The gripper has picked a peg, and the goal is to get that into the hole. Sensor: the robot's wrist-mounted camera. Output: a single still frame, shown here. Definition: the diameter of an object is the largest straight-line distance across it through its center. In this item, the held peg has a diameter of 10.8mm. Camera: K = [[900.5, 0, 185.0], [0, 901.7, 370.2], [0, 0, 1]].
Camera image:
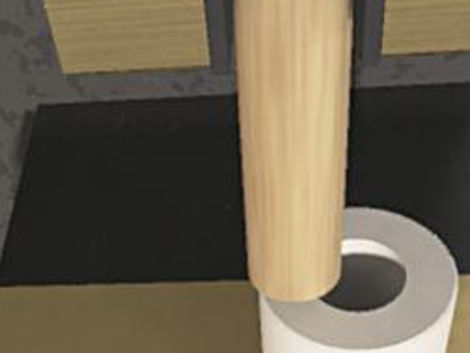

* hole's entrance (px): (356, 274)
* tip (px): (294, 277)
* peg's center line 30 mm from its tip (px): (293, 44)
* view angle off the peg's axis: 47°
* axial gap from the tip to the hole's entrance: 0.5 mm
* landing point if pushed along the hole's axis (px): (294, 280)

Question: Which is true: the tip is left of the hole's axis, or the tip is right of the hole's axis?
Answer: left

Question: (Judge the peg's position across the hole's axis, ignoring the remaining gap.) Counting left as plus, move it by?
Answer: -7.3 mm

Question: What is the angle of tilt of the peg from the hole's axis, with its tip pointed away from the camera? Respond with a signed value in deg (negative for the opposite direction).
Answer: -5

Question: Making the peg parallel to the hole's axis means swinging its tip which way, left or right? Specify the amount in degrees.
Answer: 0°

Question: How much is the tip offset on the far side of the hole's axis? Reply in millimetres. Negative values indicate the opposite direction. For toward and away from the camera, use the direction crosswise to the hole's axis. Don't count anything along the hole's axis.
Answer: -0.9

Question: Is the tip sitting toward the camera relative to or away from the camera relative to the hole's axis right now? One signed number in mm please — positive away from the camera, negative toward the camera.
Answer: -0.9
